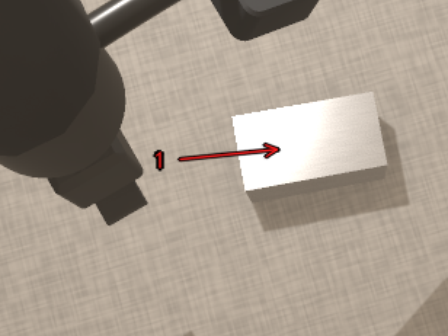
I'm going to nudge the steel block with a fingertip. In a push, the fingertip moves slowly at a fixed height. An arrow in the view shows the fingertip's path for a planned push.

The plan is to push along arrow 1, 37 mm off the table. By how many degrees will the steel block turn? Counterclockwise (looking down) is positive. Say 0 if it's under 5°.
0
